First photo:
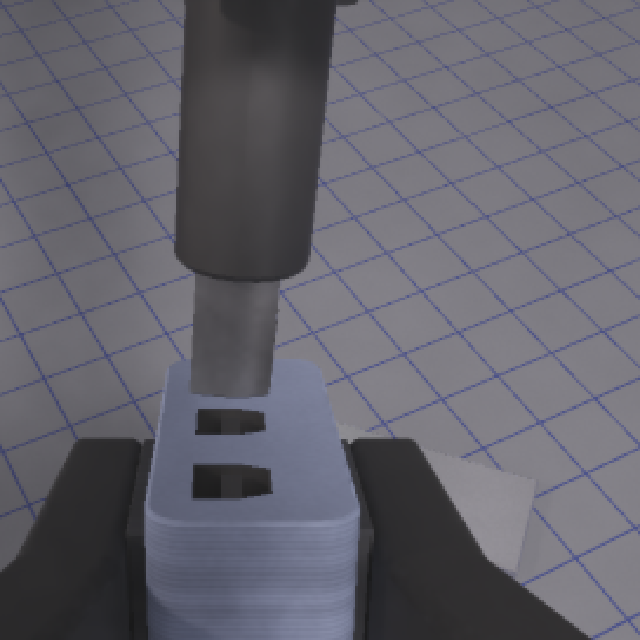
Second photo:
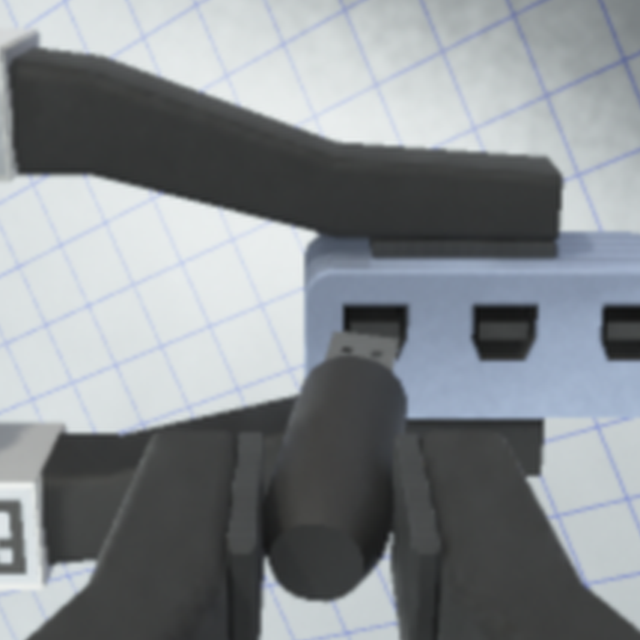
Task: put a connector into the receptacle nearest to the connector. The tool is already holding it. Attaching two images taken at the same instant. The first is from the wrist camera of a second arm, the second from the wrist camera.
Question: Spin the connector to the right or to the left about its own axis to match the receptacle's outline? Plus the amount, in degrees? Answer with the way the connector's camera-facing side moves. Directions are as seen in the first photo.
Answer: Right, 5.3 degrees
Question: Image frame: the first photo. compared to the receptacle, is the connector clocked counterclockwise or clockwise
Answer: clockwise
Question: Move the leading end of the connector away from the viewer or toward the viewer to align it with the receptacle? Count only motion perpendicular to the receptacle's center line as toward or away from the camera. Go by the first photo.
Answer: Away
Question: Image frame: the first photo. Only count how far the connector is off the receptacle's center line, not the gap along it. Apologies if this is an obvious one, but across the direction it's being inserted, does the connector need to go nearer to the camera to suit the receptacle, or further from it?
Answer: further
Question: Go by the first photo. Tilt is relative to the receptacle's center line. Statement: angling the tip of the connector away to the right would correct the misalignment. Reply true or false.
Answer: true
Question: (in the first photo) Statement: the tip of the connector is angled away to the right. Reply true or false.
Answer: false
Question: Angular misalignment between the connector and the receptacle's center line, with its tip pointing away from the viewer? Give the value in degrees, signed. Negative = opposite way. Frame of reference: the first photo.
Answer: +7.5
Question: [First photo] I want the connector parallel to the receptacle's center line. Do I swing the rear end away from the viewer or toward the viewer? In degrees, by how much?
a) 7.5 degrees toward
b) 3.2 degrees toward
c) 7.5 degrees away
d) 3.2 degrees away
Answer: c
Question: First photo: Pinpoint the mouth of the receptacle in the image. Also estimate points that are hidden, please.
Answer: (231, 480)
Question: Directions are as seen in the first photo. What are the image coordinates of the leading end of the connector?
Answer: (232, 380)
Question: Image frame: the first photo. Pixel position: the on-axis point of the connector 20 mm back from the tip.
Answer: (248, 169)
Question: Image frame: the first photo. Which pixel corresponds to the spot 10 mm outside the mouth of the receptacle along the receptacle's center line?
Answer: (232, 386)
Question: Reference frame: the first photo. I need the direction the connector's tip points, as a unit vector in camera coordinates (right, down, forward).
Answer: [-0.06, 0.88, 0.47]
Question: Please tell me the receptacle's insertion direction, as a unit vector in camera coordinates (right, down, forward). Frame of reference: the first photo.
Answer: [0.00, 0.93, 0.36]
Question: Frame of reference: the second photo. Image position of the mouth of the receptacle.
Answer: (375, 332)
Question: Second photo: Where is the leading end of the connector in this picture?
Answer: (362, 361)
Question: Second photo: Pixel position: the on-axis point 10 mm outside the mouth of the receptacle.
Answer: (379, 357)
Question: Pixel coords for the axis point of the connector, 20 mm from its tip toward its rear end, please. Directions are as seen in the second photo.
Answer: (346, 432)
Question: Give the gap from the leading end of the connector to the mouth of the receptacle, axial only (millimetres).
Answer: 11.4 mm
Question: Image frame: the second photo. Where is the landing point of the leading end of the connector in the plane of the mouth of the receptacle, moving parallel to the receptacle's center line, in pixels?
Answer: (358, 332)
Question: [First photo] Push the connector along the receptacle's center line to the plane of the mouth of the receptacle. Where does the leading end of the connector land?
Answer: (232, 489)
